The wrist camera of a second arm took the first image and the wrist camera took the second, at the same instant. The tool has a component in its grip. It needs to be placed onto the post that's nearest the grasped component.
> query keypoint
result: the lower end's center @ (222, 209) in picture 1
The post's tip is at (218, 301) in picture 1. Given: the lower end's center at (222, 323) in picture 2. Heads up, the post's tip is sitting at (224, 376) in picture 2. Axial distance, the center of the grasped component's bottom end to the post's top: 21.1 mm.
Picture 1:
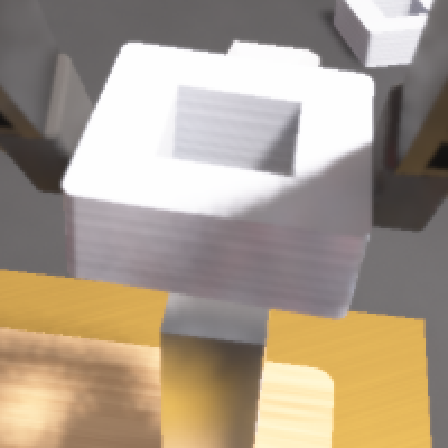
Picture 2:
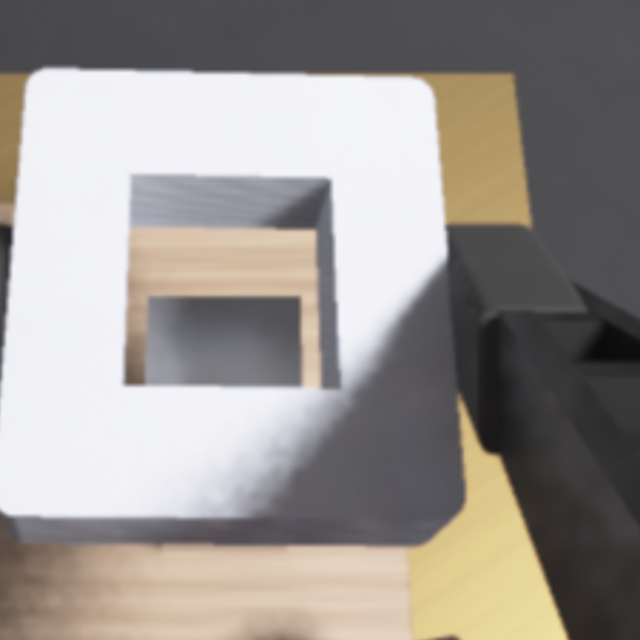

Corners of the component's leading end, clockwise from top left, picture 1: (124, 121), (353, 154), (347, 322), (63, 276)
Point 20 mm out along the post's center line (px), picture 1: (222, 215)
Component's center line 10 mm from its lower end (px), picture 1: (228, 160)
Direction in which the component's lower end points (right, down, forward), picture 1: [-0.06, 0.72, 0.69]
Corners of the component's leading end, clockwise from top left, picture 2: (35, 129), (407, 138), (437, 547), (3, 543)
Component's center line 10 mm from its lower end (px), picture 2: (227, 295)
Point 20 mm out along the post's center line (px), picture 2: (223, 327)
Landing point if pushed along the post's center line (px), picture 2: (222, 375)
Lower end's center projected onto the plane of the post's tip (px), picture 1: (218, 300)
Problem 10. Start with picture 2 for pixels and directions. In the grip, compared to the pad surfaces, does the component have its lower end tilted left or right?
Left
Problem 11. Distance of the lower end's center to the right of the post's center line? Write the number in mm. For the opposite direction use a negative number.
-0.2
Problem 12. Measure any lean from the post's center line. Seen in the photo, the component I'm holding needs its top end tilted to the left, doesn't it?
Yes
